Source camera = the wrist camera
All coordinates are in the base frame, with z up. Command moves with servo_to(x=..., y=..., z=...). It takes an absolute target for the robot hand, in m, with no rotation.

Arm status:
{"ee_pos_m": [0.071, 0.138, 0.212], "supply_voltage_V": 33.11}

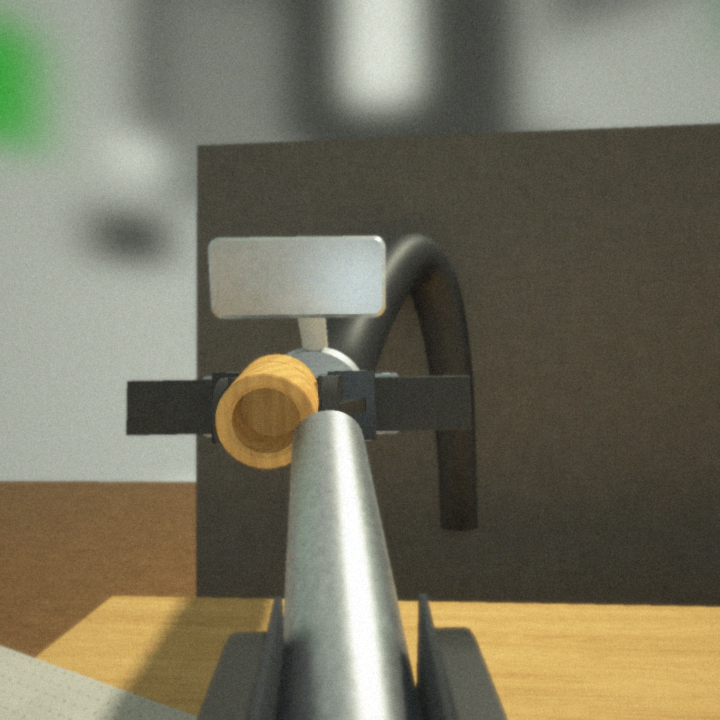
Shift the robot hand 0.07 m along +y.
servo_to(x=0.071, y=0.208, z=0.212)
